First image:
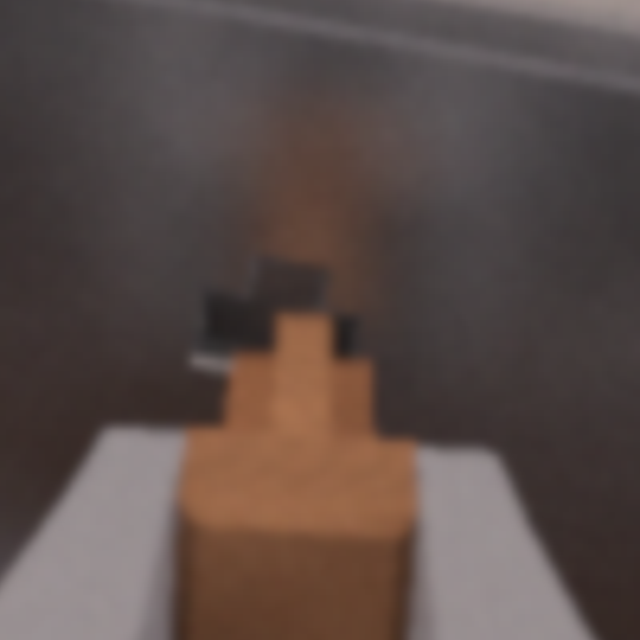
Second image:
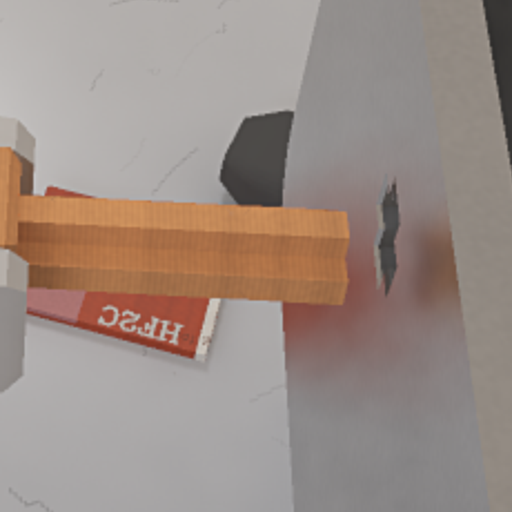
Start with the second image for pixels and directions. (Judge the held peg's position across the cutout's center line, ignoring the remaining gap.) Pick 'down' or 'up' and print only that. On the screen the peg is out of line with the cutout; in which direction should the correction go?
up
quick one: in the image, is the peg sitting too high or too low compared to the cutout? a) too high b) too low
b
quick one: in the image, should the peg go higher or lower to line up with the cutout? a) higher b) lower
a
